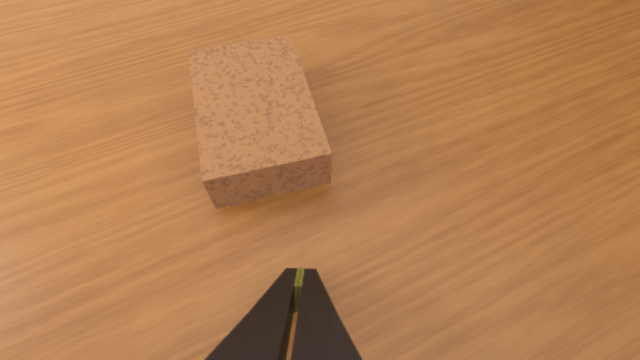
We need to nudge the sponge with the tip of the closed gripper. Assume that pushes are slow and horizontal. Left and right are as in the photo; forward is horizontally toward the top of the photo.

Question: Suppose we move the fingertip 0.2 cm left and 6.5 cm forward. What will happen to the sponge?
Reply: It slides, and turns counterclockwise by about 5° (seen from above).

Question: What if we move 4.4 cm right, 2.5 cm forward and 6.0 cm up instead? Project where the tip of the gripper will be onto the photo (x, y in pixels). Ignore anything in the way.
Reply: (416, 160)
